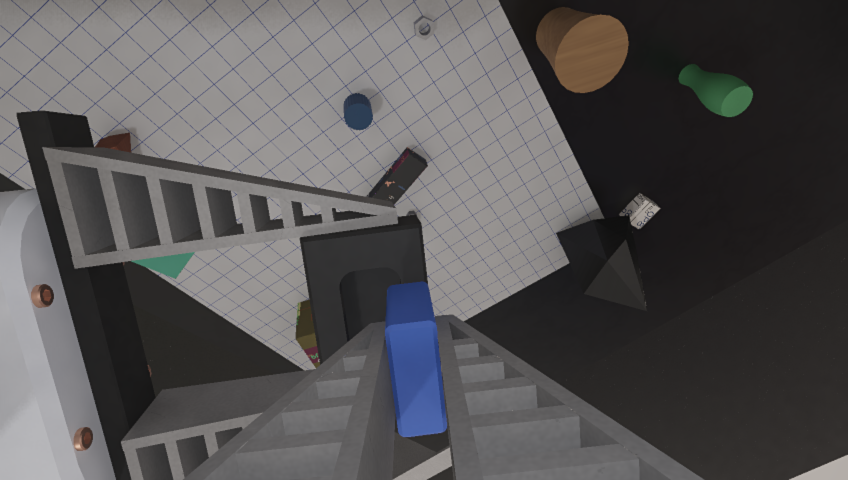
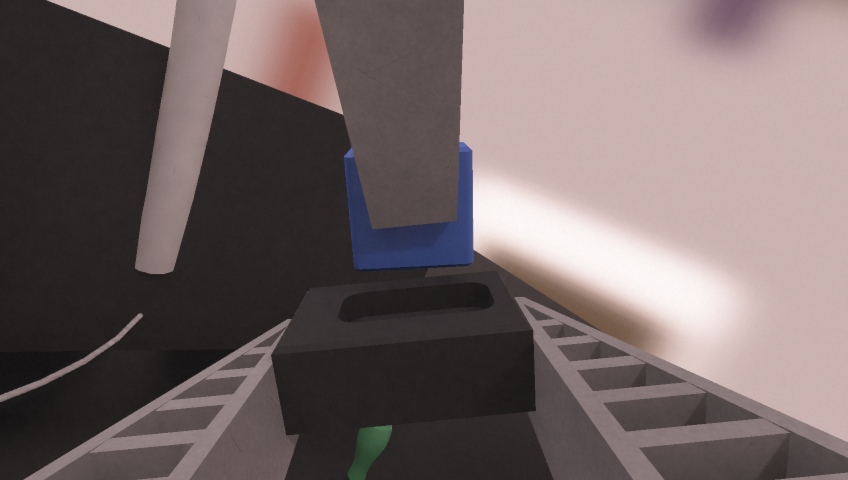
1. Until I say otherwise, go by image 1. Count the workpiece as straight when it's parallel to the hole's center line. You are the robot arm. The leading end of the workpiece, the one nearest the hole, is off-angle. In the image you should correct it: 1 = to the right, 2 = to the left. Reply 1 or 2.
2
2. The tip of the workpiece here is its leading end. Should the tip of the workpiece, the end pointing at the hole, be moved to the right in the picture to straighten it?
No
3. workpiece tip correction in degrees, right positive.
-3
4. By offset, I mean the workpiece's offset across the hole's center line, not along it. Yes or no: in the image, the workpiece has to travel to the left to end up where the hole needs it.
Yes
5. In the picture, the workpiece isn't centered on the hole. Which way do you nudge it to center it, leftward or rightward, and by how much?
Leftward, 8.7 mm
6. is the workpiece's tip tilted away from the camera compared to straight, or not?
no
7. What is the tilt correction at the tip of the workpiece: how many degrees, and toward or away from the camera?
3° away from the camera
